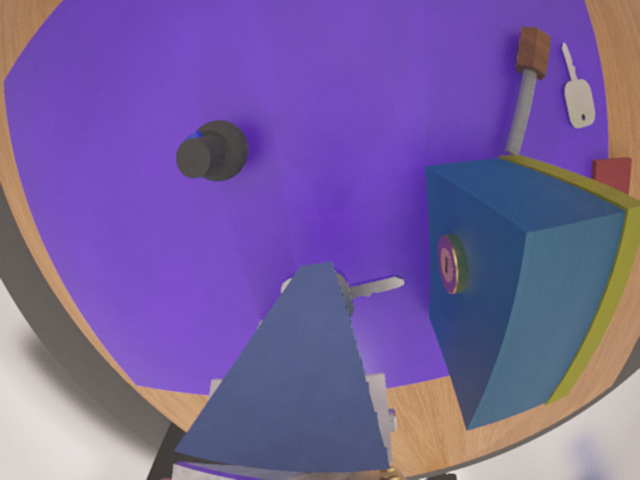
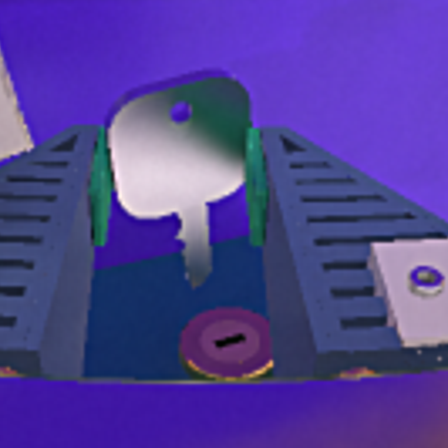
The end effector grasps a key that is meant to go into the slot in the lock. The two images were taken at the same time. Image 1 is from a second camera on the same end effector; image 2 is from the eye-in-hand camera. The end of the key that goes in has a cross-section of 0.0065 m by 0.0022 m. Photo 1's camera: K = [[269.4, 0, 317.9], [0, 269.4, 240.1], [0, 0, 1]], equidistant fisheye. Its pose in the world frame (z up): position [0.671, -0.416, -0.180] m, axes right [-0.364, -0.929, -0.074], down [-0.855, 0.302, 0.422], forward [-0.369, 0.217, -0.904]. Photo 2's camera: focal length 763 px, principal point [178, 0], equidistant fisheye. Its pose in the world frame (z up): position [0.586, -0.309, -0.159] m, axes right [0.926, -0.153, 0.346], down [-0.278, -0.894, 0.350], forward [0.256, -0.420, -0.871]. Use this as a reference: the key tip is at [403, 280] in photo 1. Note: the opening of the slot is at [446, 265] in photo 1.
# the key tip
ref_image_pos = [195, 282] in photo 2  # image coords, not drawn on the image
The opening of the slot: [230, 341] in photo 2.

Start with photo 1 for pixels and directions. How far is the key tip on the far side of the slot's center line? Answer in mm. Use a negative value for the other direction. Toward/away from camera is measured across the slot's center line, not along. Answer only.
7.2

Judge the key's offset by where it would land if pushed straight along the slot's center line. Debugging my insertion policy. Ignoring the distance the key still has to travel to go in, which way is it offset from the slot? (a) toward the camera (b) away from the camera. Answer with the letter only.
b

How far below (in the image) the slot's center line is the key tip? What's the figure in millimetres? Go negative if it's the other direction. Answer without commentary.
2.9

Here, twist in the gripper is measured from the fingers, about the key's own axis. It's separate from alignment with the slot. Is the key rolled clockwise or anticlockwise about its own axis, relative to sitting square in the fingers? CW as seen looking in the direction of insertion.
anticlockwise

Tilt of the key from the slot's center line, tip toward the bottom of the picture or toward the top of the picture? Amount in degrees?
up, 4 degrees

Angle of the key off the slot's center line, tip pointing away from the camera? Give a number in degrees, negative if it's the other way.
-3

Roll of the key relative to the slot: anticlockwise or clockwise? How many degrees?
Hard to tell from this view: probably between 11 degrees clockwise and 17 degrees anticlockwise. I'd look again from closer, or from another side.

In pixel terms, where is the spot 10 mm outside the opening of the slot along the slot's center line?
[420, 269]

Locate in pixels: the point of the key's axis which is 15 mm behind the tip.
[365, 289]

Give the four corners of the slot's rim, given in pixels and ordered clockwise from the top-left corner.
[445, 255], [447, 258], [447, 274], [445, 271]

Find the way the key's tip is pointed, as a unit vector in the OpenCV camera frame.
[0.95, -0.23, -0.19]

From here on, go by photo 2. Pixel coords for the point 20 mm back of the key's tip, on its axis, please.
[187, 206]

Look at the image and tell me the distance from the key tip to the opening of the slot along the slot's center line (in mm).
15.8 mm

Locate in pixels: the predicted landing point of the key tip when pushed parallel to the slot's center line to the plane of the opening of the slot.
[194, 335]

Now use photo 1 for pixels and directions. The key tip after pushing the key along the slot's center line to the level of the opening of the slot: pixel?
[442, 273]
